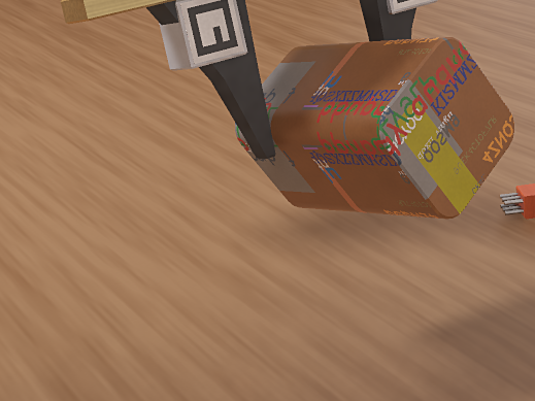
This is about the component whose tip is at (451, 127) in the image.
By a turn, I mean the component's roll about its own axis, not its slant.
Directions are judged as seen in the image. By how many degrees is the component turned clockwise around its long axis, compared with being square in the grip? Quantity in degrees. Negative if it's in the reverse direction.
-31

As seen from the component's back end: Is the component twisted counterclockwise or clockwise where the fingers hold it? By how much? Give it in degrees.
Clockwise, 31 degrees

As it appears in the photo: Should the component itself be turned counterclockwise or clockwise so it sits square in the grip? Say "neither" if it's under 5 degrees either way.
Clockwise

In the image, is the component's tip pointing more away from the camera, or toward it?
Toward
